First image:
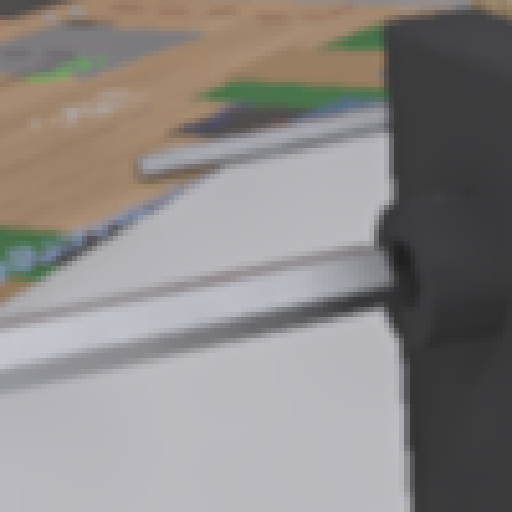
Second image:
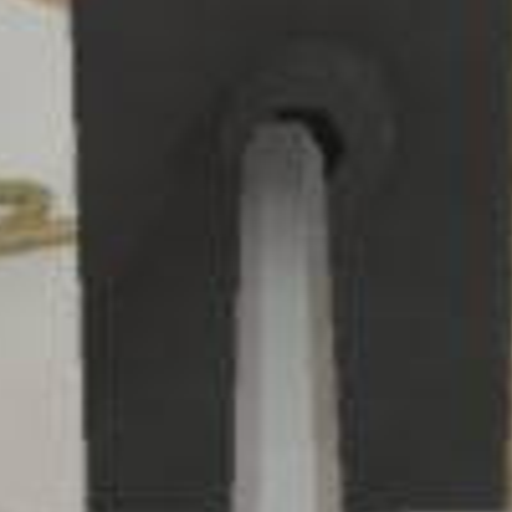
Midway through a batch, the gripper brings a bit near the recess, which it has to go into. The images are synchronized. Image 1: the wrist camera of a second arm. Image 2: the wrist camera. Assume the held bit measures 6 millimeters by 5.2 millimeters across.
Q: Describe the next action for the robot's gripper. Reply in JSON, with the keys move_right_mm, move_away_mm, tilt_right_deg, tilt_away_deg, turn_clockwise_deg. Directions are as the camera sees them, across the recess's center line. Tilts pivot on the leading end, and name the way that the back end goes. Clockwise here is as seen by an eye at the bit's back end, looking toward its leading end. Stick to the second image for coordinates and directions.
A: {"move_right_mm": 1.3, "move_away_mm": -0.3, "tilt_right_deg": -8, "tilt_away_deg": 3, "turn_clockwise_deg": 0}
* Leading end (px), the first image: (378, 275)
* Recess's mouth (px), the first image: (402, 277)
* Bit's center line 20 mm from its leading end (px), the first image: (172, 319)
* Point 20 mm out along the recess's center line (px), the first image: (183, 314)
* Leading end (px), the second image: (282, 153)
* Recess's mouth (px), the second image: (302, 147)
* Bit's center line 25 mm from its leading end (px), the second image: (284, 285)
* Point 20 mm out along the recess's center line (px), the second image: (264, 249)
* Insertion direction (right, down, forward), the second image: [0.13, -0.29, 0.95]
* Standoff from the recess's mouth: 2 mm
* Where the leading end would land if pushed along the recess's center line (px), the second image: (285, 145)
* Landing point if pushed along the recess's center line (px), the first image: (396, 272)
